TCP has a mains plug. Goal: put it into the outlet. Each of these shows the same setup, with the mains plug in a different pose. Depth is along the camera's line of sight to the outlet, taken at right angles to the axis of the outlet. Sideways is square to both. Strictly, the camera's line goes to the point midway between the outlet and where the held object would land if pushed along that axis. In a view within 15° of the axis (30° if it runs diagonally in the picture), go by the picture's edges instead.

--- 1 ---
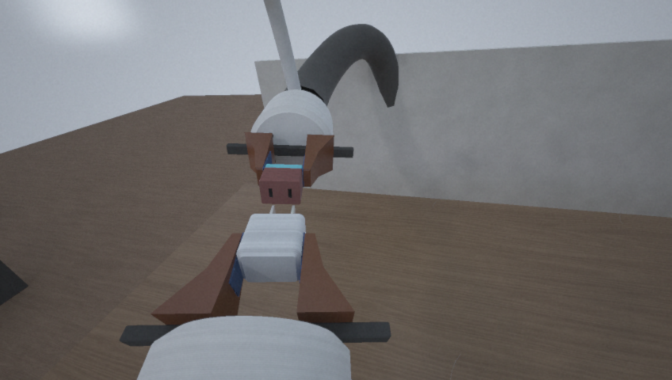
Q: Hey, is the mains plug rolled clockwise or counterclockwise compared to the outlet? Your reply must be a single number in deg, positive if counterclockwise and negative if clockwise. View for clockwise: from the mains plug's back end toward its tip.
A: +1
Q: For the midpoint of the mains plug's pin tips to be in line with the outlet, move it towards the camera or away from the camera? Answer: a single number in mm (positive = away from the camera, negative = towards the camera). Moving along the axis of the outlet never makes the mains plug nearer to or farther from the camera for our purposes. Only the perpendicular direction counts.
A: -3
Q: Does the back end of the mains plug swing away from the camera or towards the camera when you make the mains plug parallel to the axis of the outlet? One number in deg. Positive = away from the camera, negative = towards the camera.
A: 0
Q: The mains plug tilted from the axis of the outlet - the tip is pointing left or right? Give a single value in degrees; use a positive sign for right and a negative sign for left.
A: 0
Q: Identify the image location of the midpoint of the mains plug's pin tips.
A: (283, 208)

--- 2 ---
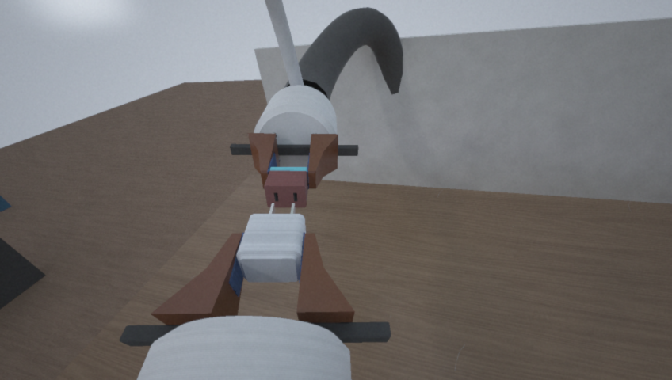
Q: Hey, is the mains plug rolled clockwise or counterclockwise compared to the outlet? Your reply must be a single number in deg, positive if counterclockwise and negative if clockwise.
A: 0
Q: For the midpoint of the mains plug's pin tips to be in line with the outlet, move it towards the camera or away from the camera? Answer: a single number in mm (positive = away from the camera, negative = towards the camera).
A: 0
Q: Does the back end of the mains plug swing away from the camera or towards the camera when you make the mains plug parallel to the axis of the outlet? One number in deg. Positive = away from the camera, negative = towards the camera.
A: 0
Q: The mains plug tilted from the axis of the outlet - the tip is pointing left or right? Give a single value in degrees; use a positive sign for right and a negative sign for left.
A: 0
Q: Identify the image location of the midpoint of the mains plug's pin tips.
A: (283, 206)

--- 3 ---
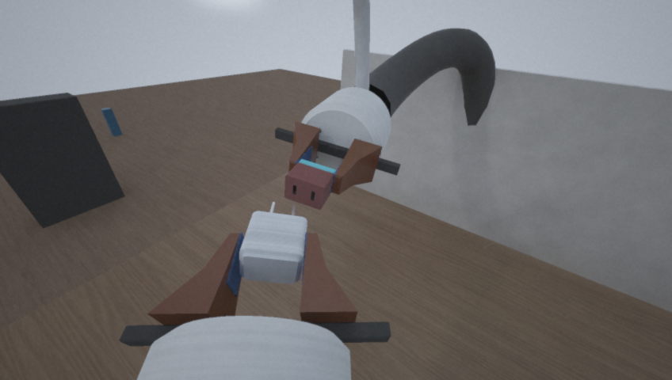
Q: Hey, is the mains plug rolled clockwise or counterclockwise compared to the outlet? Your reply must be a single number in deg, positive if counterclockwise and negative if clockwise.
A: -3
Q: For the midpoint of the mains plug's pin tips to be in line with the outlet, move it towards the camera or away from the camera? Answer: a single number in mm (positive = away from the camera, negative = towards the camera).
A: -12
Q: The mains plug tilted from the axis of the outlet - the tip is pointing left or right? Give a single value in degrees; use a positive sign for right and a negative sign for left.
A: -18
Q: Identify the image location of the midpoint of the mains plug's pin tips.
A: (283, 206)

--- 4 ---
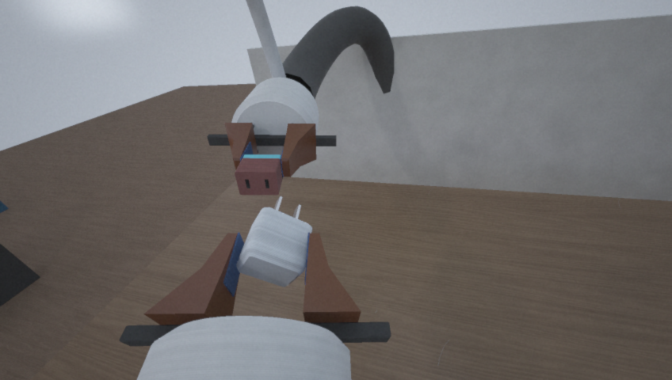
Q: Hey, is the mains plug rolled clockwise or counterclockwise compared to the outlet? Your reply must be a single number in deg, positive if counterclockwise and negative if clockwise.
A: -30
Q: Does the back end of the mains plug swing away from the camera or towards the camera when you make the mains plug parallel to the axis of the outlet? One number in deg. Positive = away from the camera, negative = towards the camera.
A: -8
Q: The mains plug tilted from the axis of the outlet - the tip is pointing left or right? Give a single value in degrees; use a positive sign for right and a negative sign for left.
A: +3
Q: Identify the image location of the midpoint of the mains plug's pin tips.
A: (288, 203)
